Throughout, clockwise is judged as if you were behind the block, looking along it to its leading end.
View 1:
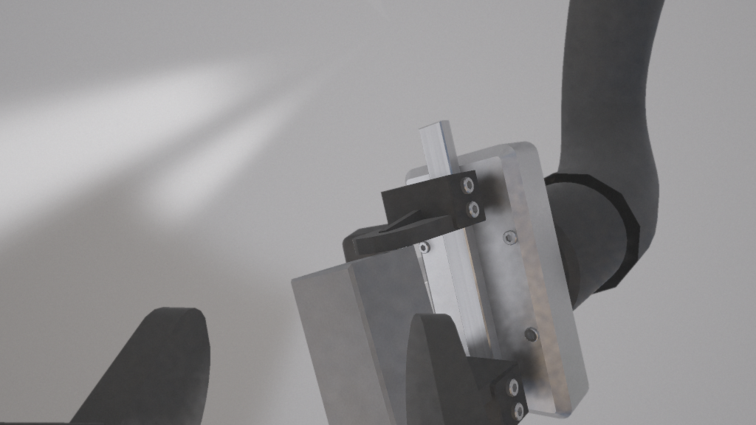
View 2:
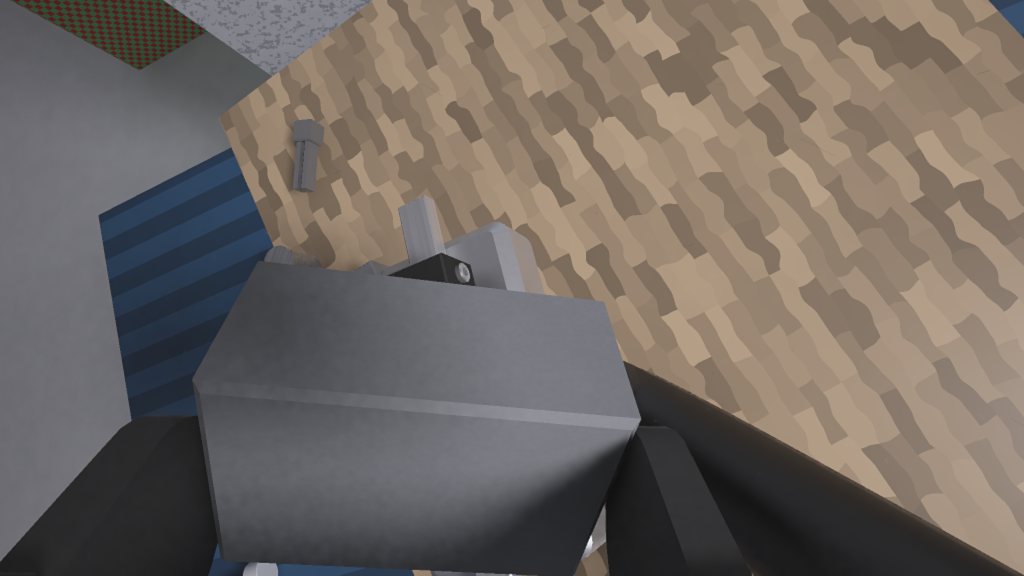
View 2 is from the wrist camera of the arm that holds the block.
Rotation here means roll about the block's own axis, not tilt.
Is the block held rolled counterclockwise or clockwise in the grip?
clockwise
